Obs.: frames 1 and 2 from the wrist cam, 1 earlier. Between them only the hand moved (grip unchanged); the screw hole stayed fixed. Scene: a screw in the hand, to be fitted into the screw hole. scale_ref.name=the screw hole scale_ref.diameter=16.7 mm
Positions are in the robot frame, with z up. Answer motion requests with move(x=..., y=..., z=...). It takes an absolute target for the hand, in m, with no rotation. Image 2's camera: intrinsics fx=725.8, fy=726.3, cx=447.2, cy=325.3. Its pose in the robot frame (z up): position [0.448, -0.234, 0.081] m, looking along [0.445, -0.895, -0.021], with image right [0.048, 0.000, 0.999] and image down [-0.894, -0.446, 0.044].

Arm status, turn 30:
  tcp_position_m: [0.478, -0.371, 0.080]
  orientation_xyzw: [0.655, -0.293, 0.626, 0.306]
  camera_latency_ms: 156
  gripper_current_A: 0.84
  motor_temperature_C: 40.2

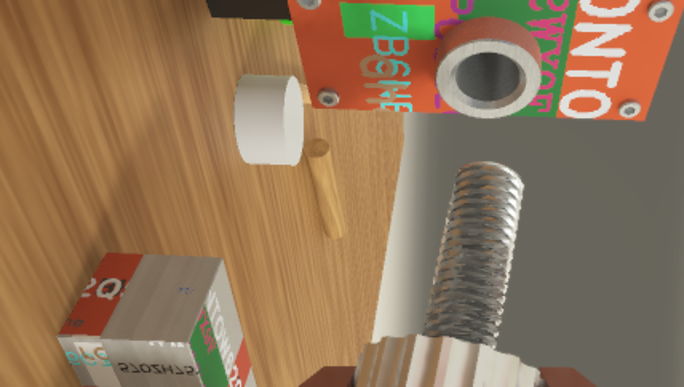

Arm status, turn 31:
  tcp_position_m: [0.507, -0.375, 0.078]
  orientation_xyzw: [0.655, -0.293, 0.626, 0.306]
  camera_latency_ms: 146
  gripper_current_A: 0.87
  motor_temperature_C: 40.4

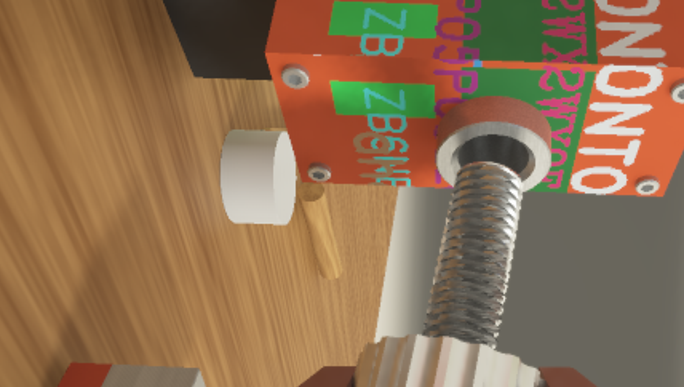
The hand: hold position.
move(x=0.507, y=-0.375, z=0.078)
